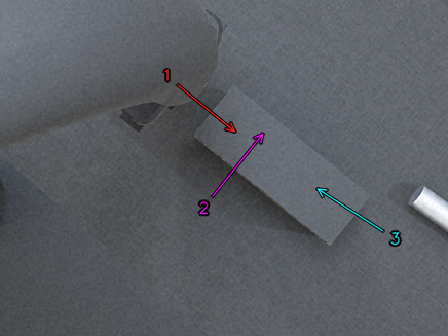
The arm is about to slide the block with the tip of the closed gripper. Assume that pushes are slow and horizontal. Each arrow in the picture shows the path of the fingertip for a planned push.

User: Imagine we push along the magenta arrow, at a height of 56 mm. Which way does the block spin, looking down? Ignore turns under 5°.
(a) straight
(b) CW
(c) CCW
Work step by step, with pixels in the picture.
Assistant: The push goes from [212, 196] to [262, 133].
In the picture, it goes mostly up.
The center of mass is at [277, 164].
The push's line passes left of the center of mass.
Pushing up, left of the center of mass, turns it clockwise.
Answer: b
